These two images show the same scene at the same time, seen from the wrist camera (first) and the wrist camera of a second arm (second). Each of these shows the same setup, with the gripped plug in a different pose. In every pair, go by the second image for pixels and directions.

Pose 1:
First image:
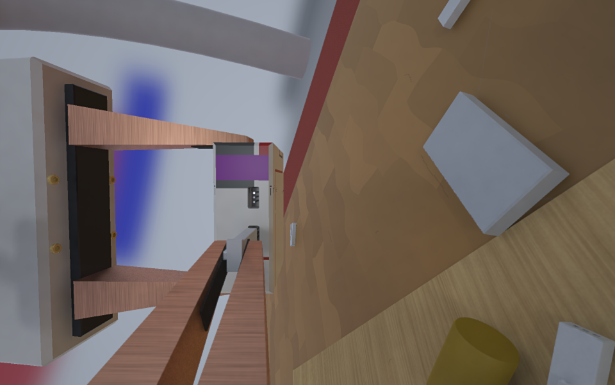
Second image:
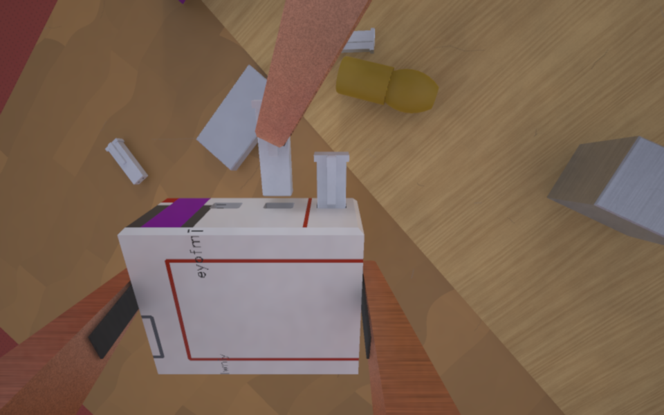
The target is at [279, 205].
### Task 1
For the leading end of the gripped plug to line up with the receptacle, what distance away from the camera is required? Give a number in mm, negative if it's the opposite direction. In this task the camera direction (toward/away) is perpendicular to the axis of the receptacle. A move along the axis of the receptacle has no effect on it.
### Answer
0.0

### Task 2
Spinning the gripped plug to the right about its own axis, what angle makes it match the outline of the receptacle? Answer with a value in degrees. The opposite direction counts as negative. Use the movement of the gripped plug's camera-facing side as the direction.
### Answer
0

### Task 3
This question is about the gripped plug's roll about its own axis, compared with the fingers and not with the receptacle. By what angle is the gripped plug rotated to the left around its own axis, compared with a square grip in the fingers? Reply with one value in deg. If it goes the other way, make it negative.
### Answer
0
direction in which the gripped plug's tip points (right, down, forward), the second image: [0.00, 0.93, 0.38]

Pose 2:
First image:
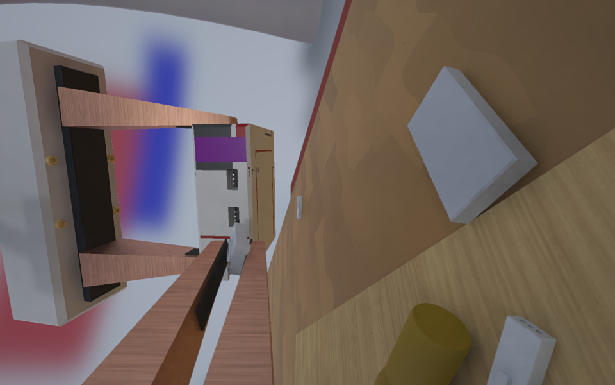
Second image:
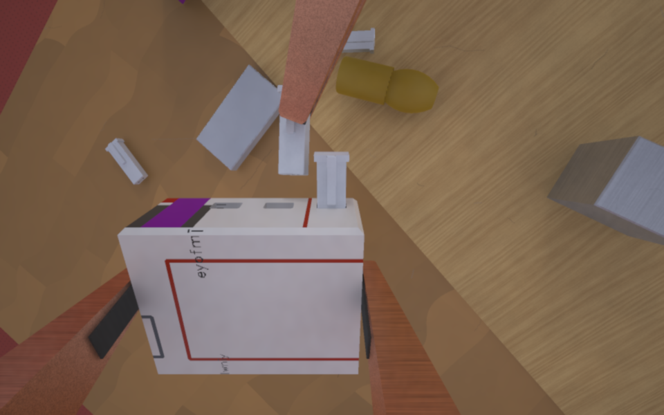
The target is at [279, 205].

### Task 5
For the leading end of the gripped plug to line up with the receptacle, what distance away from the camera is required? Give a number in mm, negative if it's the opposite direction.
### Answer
-3.6

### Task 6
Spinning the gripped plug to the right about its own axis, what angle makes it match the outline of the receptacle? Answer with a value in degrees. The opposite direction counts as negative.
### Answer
17

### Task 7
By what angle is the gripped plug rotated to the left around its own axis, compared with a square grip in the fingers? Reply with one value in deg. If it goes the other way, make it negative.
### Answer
17
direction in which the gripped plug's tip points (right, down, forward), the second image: [-0.03, 1.00, 0.04]

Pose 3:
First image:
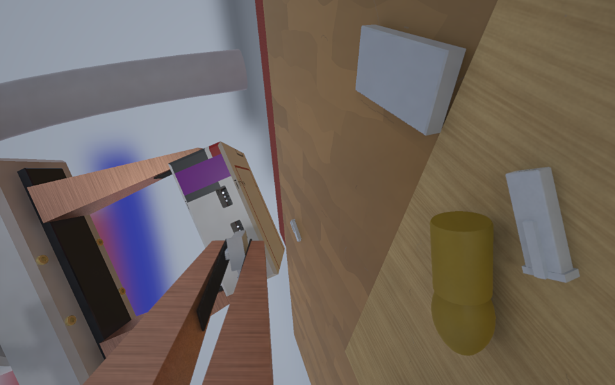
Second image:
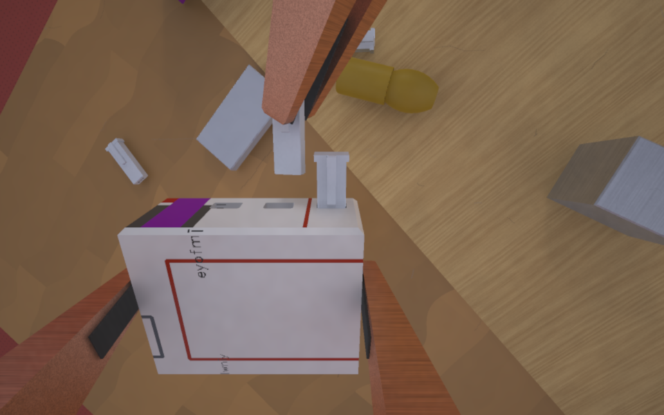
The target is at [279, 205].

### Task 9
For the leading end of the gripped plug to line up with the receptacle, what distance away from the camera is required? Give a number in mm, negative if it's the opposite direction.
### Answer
-1.6

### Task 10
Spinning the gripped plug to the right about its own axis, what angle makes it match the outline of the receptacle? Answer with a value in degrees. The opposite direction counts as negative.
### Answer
14

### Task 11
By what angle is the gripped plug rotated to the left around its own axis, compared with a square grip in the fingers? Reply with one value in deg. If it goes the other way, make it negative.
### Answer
-10
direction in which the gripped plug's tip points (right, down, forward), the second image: [-0.01, 0.97, 0.23]
